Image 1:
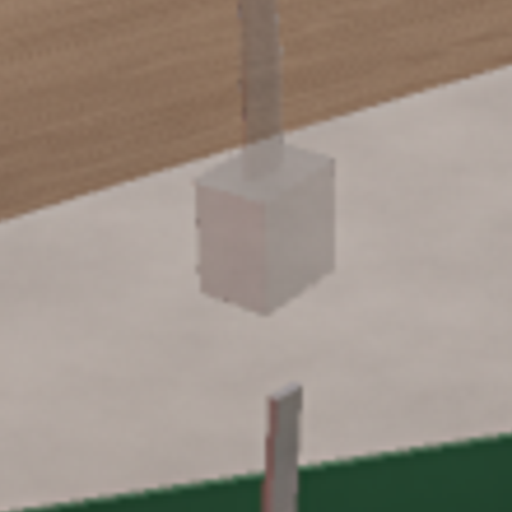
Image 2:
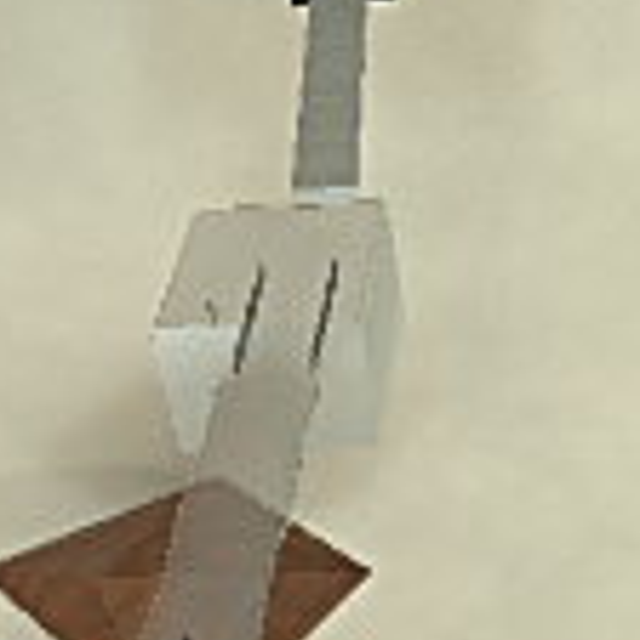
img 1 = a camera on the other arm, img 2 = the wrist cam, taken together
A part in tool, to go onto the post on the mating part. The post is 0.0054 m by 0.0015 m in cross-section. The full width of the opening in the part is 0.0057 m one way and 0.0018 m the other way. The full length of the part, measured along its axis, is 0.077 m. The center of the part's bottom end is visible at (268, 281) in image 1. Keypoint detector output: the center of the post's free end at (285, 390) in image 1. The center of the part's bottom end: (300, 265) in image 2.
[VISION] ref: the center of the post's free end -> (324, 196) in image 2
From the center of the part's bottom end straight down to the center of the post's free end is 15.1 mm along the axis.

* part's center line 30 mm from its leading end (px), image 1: (260, 65)
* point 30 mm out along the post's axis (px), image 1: (294, 176)
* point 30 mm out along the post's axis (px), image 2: (307, 410)
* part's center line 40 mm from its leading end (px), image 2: (206, 616)
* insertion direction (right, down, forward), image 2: [0.02, -0.67, 0.74]
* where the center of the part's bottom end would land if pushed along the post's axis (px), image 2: (309, 166)
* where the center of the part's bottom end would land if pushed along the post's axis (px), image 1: (263, 385)

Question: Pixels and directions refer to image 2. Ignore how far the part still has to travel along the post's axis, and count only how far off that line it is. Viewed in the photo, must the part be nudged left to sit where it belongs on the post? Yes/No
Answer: No

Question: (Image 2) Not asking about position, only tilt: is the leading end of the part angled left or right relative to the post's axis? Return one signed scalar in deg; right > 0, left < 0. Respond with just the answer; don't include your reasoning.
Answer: 6

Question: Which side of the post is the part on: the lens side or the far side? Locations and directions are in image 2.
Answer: the lens side

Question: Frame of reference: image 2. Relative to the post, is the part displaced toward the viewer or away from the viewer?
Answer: Toward the viewer

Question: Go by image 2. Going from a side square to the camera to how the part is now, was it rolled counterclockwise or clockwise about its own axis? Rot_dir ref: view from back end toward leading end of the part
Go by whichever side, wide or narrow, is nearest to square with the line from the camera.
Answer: counterclockwise

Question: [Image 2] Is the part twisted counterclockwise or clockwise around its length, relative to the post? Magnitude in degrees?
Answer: counterclockwise, 2 degrees

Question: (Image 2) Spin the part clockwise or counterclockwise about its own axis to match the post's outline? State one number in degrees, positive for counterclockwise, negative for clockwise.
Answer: -2

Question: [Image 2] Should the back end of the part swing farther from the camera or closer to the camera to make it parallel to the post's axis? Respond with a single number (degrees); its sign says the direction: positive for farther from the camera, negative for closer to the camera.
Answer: -1

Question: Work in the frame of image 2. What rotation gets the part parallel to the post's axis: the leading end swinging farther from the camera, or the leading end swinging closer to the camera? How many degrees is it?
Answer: farther, 1 degree

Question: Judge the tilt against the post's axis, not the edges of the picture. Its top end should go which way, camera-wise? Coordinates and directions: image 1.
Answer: Away from the camera.

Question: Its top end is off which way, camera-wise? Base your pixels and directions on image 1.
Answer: Toward the camera.
